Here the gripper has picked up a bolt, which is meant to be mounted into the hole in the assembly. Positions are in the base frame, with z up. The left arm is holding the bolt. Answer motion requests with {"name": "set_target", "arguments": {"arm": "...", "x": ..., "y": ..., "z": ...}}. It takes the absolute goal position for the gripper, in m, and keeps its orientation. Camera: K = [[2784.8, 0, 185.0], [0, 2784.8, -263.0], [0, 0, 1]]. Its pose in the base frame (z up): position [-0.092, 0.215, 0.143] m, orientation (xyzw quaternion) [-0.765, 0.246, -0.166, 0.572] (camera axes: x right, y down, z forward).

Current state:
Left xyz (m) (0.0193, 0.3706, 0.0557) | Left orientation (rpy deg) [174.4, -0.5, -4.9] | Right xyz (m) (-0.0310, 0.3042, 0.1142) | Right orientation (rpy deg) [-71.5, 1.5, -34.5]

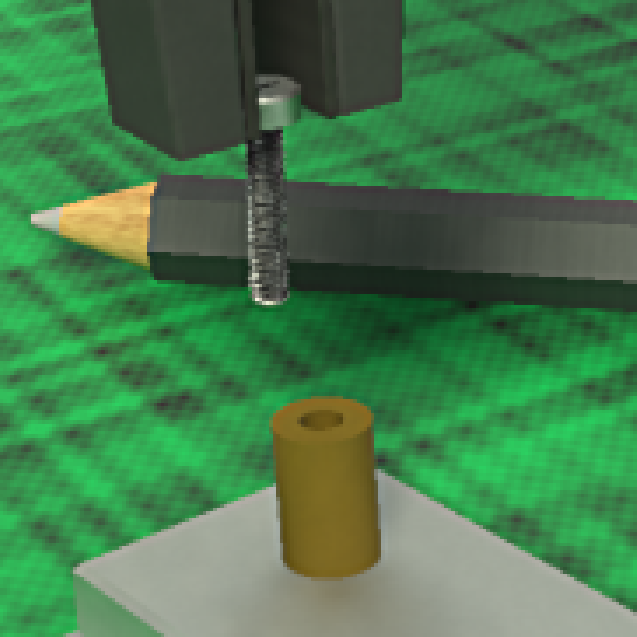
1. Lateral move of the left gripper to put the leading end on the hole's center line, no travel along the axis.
{"name": "set_target", "arguments": {"arm": "left", "x": 0.0208, "y": 0.3672, "z": 0.0560}}
